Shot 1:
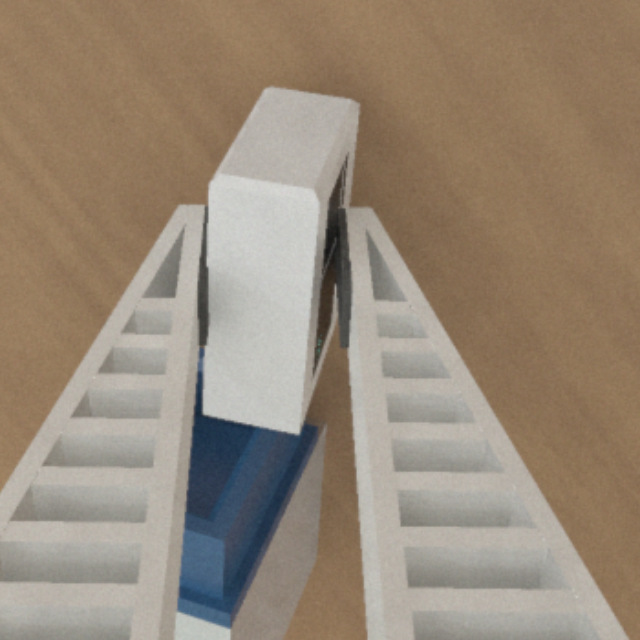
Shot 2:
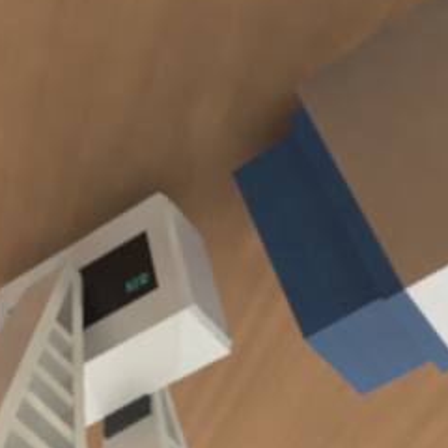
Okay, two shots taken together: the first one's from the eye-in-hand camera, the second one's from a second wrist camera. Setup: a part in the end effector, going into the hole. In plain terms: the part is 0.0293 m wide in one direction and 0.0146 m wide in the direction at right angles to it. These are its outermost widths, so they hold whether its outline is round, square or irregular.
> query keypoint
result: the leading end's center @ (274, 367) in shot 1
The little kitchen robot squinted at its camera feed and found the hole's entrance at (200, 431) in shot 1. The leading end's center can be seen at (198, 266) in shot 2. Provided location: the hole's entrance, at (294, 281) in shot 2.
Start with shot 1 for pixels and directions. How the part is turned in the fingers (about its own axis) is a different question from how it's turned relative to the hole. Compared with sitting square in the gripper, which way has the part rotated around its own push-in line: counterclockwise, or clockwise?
It has rotated clockwise, by 13 degrees.
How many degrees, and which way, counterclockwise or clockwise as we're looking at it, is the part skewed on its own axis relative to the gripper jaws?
13 degrees clockwise
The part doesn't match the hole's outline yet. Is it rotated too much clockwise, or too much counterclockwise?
It's rotated too much counterclockwise.
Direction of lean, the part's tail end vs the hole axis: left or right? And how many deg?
Right, 1°
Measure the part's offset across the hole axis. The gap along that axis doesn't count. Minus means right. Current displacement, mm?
-12 mm
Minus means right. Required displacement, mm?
12 mm
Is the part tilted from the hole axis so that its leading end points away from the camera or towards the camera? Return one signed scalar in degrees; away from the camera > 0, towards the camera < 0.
-1
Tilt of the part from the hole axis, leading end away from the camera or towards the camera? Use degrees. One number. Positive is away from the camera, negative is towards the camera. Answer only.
-1
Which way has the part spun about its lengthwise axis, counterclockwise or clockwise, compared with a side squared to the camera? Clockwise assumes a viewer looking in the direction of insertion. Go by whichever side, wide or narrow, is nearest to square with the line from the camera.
Clockwise
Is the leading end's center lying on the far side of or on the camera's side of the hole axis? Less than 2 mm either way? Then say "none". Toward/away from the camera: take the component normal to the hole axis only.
none
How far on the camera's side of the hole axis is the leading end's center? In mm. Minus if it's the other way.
-2
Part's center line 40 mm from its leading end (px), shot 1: (289, 144)
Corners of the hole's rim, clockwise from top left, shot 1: (193, 362), (275, 384), (207, 511), (116, 483)
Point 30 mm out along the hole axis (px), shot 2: (154, 361)
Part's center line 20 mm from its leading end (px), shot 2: (105, 318)
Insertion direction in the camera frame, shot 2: [0.80, -0.49, -0.35]
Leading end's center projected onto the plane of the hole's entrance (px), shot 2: (258, 230)
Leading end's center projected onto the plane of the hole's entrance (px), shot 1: (271, 425)
